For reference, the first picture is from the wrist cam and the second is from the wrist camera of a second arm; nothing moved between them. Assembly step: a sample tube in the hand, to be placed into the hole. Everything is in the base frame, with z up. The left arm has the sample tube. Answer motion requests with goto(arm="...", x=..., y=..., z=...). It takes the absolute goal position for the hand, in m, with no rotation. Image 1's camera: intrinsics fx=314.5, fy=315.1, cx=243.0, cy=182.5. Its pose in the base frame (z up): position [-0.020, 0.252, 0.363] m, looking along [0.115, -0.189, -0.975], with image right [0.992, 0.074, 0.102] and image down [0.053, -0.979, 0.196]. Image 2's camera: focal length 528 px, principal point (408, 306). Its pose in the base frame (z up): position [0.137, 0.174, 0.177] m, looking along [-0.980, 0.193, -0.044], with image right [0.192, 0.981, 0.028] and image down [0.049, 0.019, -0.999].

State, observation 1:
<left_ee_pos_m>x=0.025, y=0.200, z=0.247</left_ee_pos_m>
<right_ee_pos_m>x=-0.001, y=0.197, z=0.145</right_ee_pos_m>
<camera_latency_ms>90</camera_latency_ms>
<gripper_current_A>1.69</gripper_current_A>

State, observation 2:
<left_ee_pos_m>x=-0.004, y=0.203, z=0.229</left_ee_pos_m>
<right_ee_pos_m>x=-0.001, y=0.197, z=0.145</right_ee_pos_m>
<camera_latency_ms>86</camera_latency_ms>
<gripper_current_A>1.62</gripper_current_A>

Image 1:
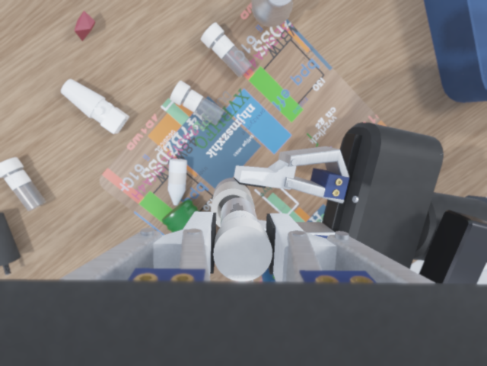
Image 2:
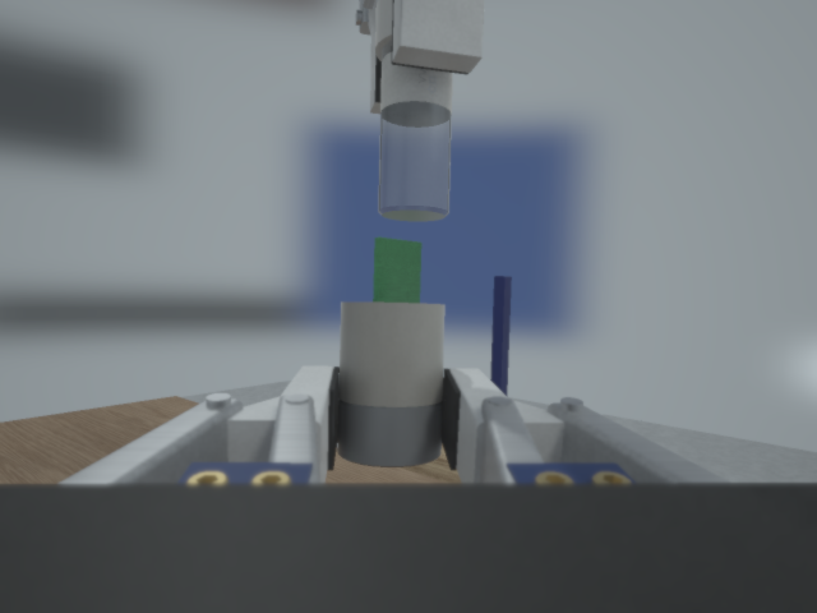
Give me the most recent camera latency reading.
86 ms
